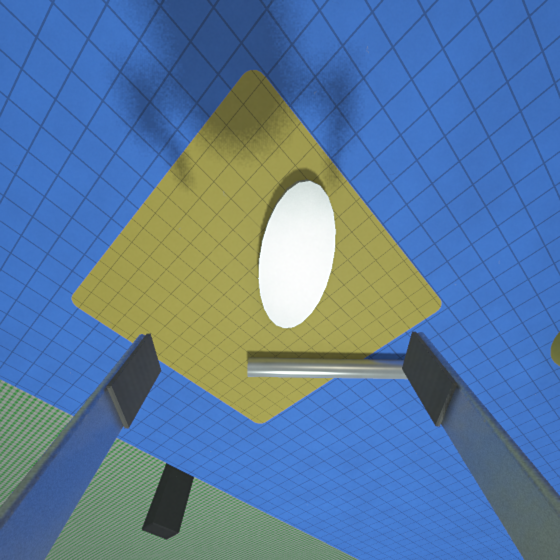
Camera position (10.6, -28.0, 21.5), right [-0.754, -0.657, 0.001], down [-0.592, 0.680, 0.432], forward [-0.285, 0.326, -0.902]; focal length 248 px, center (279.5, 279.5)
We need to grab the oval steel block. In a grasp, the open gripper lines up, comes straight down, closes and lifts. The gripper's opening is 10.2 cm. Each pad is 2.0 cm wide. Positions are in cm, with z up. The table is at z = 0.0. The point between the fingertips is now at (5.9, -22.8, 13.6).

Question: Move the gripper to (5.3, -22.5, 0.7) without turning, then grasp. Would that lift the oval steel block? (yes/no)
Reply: yes

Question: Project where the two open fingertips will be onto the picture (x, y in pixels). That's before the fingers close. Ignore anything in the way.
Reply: (226, 256) and (341, 255)

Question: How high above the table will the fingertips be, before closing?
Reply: 0.7 cm
